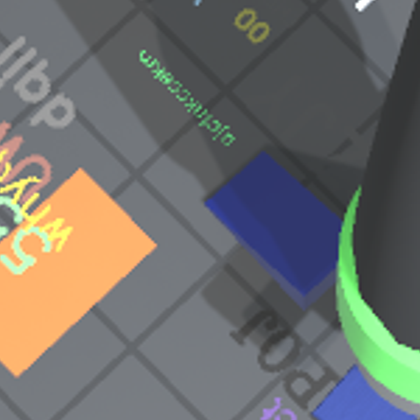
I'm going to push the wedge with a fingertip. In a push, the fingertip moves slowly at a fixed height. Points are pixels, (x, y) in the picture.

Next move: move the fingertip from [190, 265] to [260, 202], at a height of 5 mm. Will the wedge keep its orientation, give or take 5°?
No
